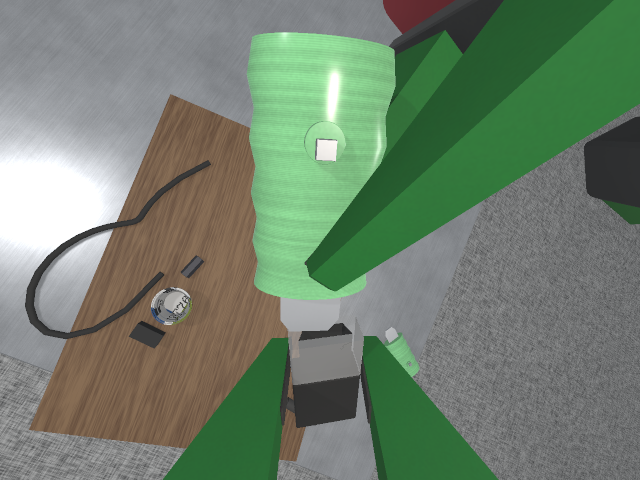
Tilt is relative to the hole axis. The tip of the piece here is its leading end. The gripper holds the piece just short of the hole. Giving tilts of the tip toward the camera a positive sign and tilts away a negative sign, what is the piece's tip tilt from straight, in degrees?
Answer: +7°
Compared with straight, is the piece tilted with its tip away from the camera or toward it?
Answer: It's tilted with its tip toward the camera.
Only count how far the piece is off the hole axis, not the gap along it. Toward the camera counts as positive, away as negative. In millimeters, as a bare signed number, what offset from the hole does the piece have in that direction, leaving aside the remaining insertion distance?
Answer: 3.1
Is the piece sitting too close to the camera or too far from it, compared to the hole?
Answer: Too close
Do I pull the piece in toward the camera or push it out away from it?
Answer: Push it out away from the camera, 3.1 mm.
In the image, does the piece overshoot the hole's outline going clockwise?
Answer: Yes.
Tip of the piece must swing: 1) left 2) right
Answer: 2
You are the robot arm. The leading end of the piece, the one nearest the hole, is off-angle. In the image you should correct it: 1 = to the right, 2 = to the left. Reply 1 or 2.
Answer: 1
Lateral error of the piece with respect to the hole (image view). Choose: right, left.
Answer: Left
